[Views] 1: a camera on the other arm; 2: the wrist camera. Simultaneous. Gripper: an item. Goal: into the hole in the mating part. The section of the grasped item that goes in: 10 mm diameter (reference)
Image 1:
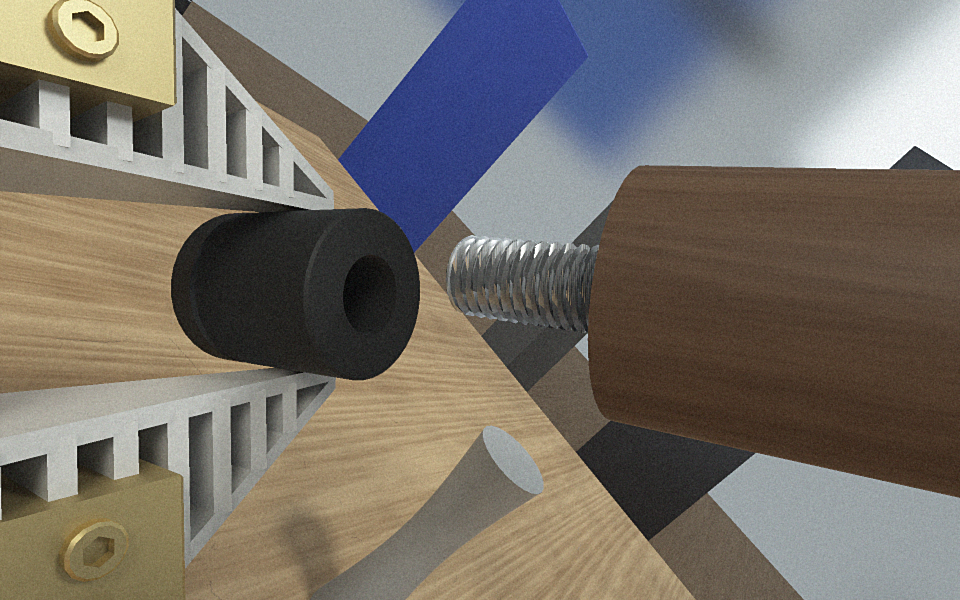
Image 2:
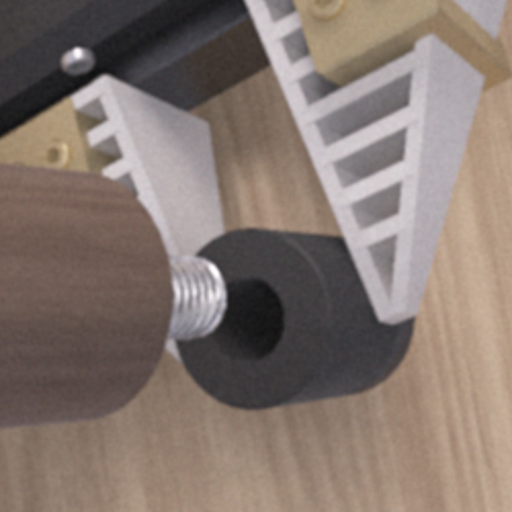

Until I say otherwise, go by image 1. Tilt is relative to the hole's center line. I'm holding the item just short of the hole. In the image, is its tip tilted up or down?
Up
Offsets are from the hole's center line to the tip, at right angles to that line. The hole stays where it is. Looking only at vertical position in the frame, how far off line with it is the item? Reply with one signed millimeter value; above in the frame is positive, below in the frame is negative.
+3 mm
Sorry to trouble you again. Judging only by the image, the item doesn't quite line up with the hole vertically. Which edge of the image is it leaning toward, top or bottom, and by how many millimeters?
Top, 3 mm
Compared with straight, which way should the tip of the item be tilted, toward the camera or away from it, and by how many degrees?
Toward the camera, 2°
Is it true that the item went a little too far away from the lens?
No
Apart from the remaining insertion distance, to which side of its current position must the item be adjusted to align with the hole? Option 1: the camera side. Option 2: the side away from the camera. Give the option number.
2
